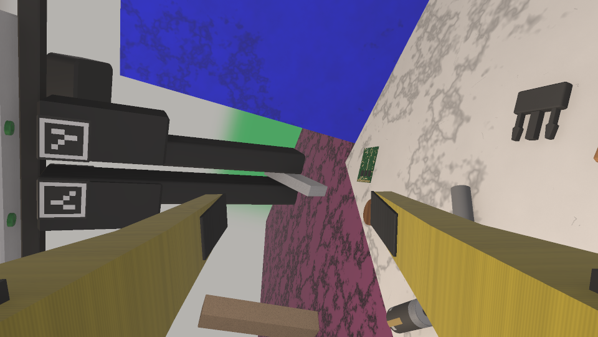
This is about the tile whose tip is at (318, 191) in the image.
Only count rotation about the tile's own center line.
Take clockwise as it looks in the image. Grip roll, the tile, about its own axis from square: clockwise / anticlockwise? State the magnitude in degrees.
7° clockwise
